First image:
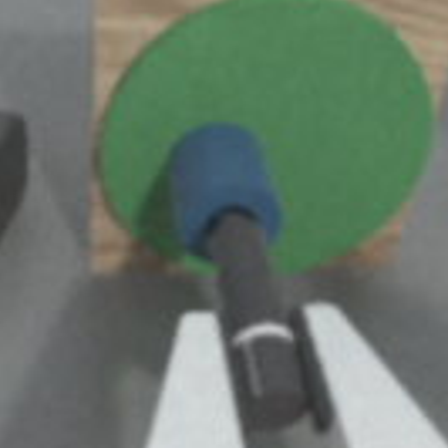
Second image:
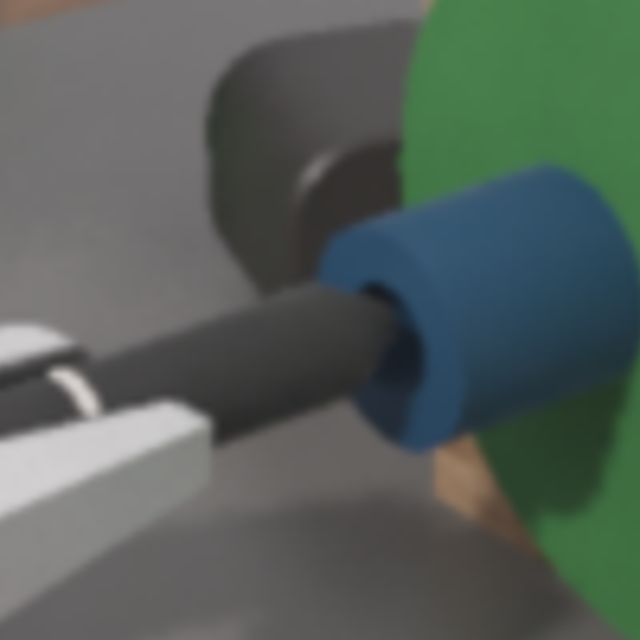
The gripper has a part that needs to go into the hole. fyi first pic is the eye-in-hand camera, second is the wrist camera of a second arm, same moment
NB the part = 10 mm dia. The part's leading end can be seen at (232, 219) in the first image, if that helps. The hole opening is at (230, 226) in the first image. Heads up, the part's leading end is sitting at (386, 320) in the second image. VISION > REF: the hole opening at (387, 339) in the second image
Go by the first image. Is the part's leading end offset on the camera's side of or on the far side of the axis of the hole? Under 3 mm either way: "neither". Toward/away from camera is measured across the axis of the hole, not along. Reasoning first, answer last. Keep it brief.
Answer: The first image: leading end at (232, 219), hole at (230, 226)
The second image: leading end at (386, 320), hole at (387, 339)
Let g be the gap along the axis, d the offset away from the first image's camera, and s the offset to the right in the first image
s ≈ 0.6 mm
In the first image it looks -1.2 mm out along the axis: 0.67 g + 0.74 d = -1.2
In the second image it looks -1.5 mm across the axis (down is positive): 0.96 d + 0.27 s = -1.5
Solving: g = 0.1 mm, d = -1.7 mm
=> neither
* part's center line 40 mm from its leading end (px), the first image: (271, 391)
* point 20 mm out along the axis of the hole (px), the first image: (248, 304)
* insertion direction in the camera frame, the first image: [0.00, -0.66, 0.76]
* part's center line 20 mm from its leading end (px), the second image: (191, 390)
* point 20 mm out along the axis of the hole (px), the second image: (193, 410)
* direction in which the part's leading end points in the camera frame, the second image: [0.85, -0.23, 0.47]
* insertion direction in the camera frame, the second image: [0.85, -0.23, 0.47]
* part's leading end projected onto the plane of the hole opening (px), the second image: (387, 319)
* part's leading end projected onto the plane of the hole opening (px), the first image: (232, 218)
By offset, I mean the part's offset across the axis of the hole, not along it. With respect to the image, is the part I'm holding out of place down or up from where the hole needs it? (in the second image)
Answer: up
